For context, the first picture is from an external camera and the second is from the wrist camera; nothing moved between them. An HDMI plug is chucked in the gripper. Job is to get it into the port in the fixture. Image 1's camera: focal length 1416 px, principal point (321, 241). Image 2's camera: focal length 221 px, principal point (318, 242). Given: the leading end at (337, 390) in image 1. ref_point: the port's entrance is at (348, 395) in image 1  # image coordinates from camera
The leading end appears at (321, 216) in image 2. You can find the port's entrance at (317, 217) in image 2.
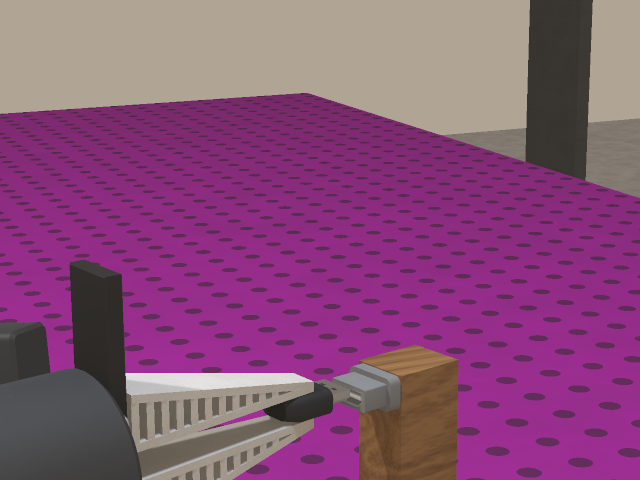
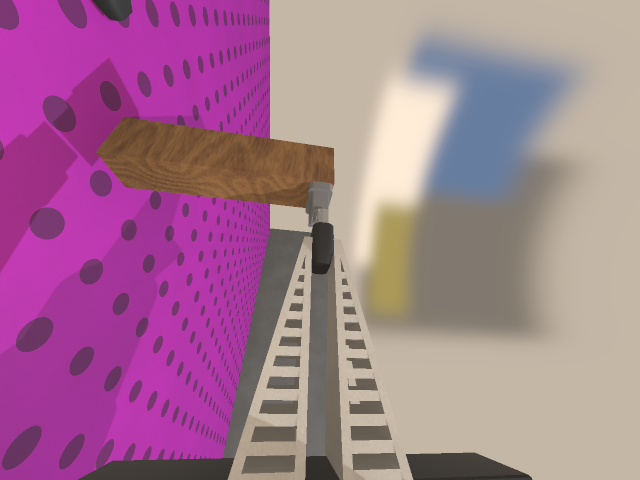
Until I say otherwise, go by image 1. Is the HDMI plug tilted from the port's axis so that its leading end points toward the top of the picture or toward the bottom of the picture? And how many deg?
0.0°

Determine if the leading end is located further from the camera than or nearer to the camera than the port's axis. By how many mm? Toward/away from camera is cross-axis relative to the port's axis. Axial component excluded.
further, 3 mm

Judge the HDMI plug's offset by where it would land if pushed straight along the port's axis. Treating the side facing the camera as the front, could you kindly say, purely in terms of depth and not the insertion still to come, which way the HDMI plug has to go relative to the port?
Toward the front

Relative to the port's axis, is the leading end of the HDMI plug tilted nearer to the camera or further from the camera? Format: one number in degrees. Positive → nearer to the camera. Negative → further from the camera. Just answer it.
-1.0

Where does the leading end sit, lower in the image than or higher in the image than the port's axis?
higher

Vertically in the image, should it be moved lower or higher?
Lower

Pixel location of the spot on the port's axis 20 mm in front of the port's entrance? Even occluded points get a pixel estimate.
(303, 408)

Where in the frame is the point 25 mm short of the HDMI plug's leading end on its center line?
(281, 406)

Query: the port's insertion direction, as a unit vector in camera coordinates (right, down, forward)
[0.77, -0.16, 0.61]

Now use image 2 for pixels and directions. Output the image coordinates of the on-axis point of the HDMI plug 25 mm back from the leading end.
(320, 262)

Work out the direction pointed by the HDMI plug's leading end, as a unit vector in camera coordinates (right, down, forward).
[0.02, -0.87, 0.49]

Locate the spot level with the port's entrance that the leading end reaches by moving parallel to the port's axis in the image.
(321, 213)

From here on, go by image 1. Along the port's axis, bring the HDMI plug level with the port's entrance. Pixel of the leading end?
(341, 388)
